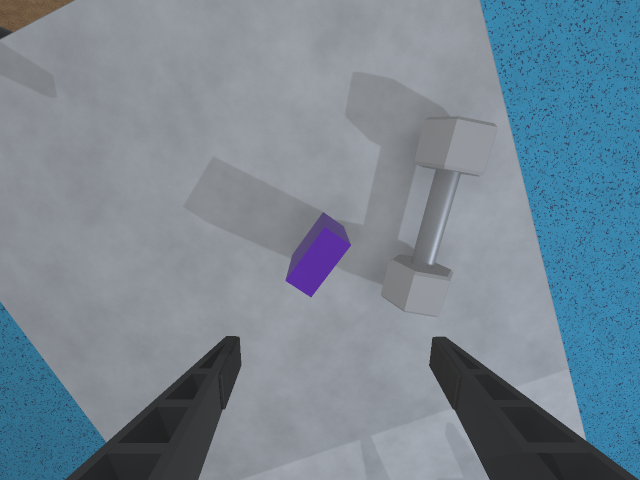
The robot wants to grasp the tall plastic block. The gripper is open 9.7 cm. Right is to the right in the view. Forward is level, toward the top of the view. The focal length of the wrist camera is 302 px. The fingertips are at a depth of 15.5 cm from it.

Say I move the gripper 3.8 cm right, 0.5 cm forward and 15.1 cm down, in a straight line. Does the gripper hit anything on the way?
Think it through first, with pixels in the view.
Path of the gripper's tip: (335, 351) to (365, 253)
Height above the table: 20.3 cm to 5.2 cm
After 12.9 cm, a finger hits the tall plastic block at (308, 271).
Answer: Yes

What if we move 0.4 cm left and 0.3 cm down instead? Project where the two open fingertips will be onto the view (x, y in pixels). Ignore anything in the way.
(233, 347) and (420, 348)

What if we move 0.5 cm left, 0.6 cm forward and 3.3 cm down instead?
(245, 309) and (404, 309)

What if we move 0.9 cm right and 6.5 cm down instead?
(275, 295) and (409, 296)

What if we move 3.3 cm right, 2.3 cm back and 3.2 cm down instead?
(308, 351) and (461, 351)

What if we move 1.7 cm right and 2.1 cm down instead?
(279, 328) and (447, 329)

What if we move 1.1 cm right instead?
(262, 350) and (451, 351)

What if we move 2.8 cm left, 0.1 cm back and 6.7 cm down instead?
(225, 295) and (358, 296)

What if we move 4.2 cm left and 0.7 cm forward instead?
(156, 338) and (349, 339)
